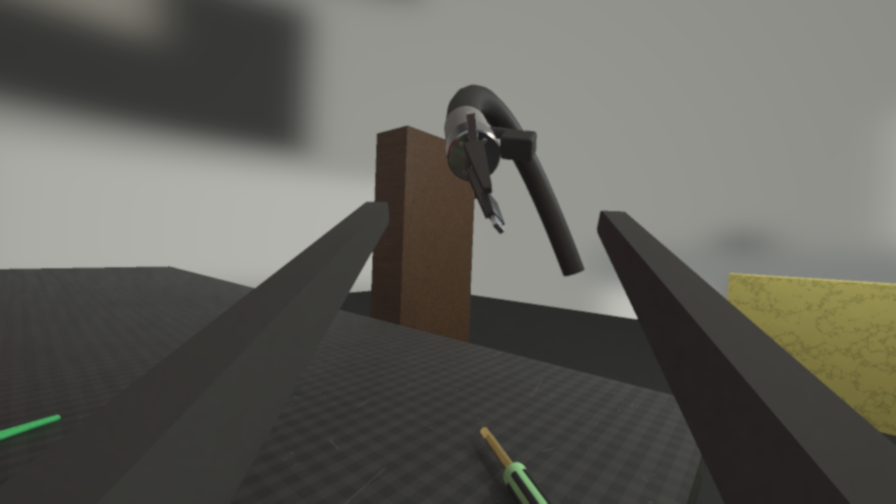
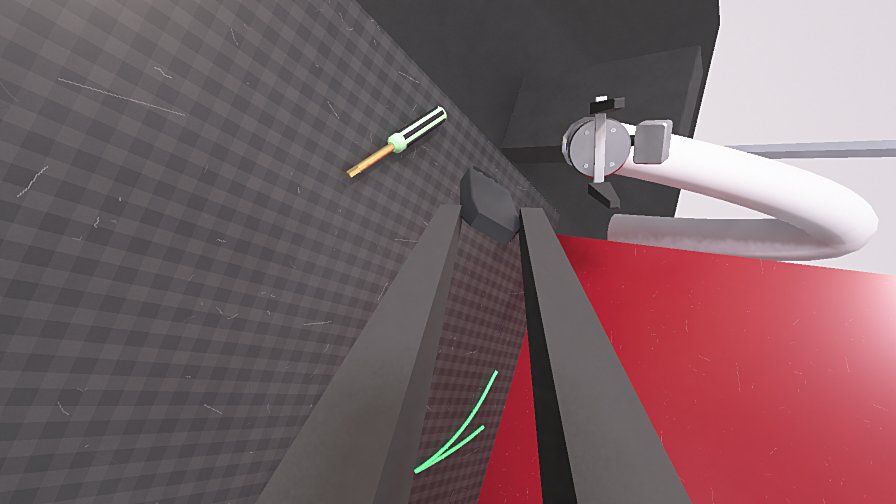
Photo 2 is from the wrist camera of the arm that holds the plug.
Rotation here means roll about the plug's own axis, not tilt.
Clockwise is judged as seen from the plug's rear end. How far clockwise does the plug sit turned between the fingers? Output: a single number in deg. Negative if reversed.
31
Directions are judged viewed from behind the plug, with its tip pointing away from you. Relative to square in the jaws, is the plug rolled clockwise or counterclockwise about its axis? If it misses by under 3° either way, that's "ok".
clockwise
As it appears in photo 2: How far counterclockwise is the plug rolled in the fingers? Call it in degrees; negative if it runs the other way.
-31
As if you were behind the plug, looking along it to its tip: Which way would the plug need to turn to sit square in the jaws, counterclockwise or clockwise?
counterclockwise
